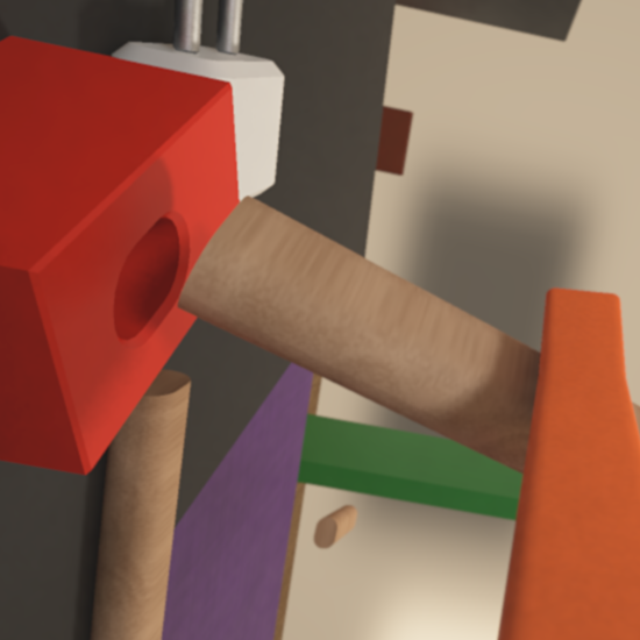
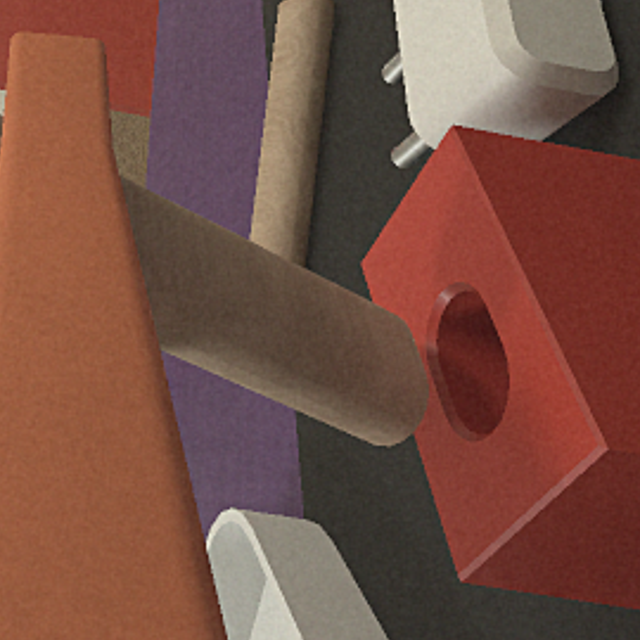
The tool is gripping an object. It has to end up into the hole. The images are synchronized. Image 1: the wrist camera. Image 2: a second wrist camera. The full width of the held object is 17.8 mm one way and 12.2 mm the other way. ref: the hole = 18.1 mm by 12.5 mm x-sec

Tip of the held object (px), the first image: [214, 250]
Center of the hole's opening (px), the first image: [155, 278]
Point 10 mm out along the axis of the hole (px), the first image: [235, 293]
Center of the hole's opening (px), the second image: [464, 359]
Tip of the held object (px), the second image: [382, 376]
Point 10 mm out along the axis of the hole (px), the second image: [387, 345]
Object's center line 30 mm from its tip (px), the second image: [196, 288]
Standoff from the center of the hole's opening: 8 mm
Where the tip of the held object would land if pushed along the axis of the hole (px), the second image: [440, 386]
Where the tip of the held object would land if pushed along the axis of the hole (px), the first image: [149, 237]
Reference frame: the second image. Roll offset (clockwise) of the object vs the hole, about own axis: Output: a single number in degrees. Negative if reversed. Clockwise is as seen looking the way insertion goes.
0.0
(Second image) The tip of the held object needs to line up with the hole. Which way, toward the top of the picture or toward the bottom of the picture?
Up
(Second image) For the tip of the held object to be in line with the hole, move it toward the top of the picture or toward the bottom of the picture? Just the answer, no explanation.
Up
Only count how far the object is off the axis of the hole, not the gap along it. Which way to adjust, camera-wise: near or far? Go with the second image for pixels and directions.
Near.
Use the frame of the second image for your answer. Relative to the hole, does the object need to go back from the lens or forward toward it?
Forward toward the lens, 5 mm.
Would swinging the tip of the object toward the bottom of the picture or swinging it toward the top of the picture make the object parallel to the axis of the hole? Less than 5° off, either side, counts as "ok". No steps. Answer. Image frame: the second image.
Up
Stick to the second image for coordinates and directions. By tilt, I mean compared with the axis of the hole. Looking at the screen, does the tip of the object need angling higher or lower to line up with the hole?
Higher
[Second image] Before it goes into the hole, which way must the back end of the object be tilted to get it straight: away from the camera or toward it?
The back end must be tilted 17.4° away from the camera.
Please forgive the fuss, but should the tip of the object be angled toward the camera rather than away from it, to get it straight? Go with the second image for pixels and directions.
Yes
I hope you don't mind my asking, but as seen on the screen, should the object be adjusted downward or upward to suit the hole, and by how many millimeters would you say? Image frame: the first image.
Downward, 5 mm
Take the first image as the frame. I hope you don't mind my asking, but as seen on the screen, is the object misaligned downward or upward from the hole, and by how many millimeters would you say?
Upward, 5 mm
